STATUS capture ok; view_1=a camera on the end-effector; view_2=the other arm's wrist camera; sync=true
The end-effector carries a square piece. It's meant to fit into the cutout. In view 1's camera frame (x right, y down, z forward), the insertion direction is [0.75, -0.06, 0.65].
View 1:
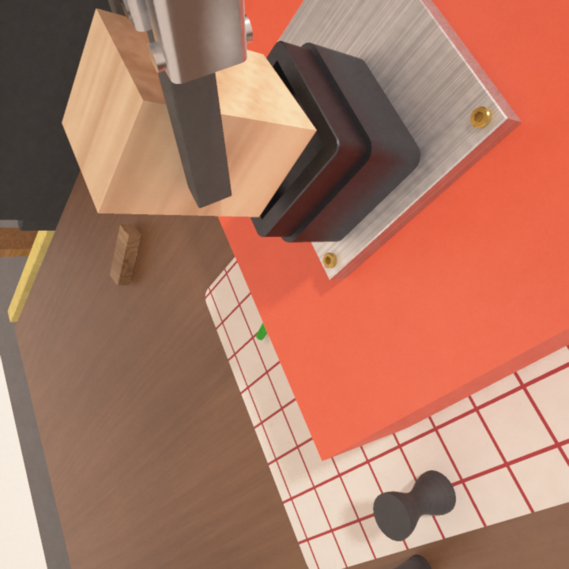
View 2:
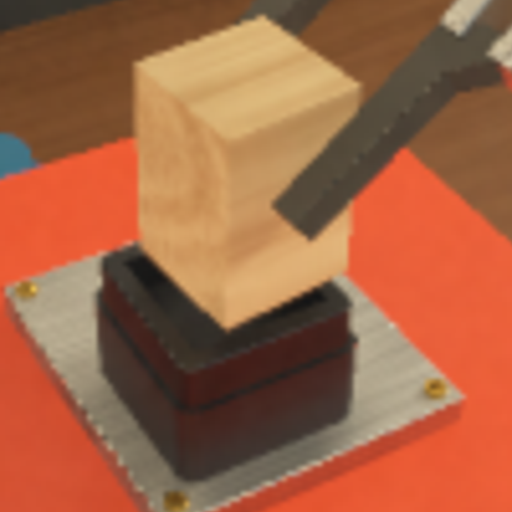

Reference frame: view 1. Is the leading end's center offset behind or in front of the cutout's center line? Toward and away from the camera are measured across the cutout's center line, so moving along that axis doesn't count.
in front
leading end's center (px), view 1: (260, 137)
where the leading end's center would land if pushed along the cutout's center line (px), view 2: (242, 281)
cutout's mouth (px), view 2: (224, 280)
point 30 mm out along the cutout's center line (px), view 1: (189, 131)
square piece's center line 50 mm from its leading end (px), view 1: (105, 114)

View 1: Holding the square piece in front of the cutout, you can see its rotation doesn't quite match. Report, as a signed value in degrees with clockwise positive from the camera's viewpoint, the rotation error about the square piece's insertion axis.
-6 degrees
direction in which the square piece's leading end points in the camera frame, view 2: [-0.04, 0.83, 0.56]
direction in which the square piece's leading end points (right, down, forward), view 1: [0.75, -0.06, 0.66]
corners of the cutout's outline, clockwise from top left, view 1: (277, 59), (324, 145), (261, 219), (224, 139)
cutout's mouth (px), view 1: (269, 142)
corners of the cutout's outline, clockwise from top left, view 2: (123, 261), (250, 216), (328, 299), (194, 352)
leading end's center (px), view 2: (242, 259)
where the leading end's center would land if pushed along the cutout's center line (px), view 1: (277, 139)
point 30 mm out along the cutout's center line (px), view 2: (224, 181)
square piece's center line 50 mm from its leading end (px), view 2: (246, 83)
